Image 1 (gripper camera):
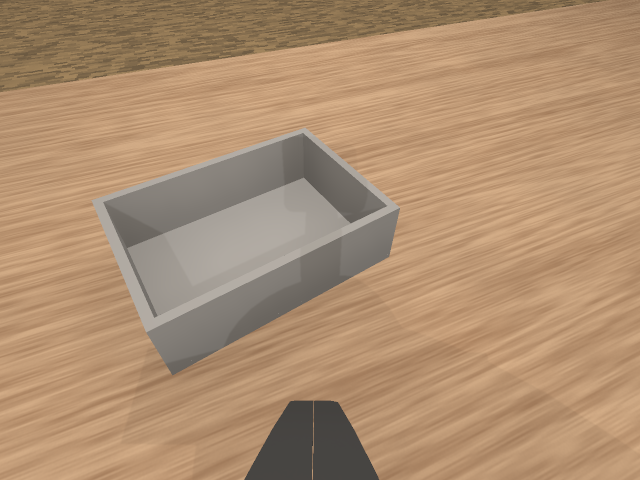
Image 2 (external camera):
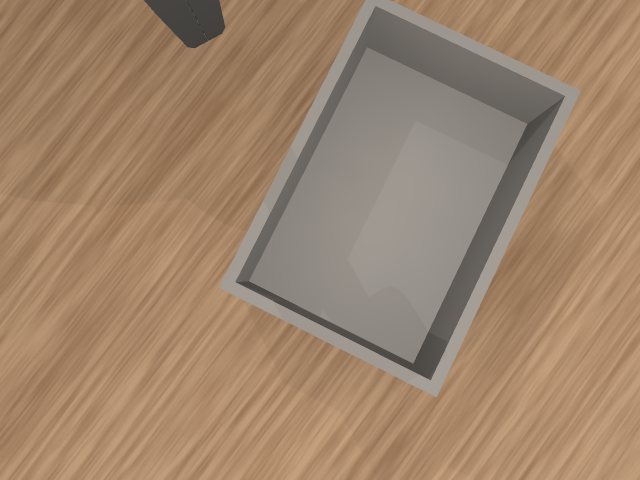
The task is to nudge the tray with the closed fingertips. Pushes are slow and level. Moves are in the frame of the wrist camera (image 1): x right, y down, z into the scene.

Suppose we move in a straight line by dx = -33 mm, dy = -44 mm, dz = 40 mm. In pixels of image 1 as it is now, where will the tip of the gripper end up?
(237, 263)

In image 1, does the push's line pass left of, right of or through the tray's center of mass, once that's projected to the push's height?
Left of it

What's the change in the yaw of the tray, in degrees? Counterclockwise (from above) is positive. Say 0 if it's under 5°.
-13
